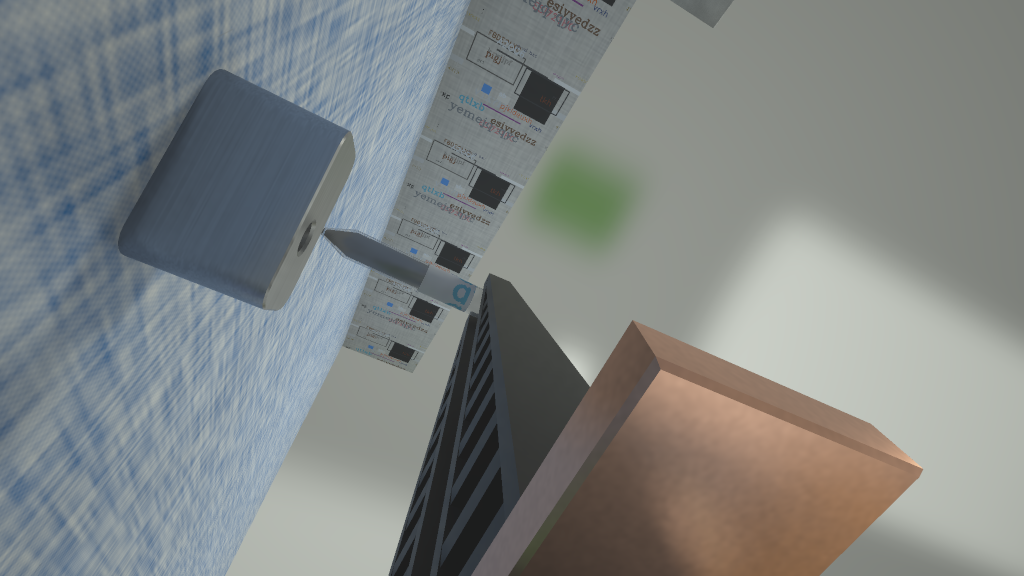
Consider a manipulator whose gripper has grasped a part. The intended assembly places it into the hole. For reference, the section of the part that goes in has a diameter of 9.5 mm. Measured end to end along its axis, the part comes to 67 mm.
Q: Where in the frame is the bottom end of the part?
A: (322, 231)
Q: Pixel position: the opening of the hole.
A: (306, 238)
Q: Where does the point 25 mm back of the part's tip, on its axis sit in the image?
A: (399, 266)
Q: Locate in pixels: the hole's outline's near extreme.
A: (303, 236)
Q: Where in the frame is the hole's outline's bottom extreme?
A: (299, 253)
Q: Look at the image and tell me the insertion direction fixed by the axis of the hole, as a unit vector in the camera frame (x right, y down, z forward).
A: [-0.89, -0.40, -0.22]
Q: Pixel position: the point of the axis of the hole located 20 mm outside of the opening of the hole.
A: (372, 266)
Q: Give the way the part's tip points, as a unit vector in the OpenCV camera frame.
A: [-0.88, -0.42, -0.23]
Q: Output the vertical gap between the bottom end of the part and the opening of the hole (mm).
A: 2
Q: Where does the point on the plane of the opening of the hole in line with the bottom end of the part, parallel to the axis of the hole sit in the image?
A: (315, 228)
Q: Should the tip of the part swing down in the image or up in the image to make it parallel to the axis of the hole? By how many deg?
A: 1 degree down
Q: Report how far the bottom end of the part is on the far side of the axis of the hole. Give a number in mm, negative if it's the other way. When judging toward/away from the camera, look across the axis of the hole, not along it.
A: 6
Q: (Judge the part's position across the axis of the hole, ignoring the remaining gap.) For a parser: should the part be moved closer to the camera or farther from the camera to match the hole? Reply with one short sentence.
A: It should be moved closer to the camera.
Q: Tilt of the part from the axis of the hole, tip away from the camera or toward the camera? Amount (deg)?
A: 1 degree toward
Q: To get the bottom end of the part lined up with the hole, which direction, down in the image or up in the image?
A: Down
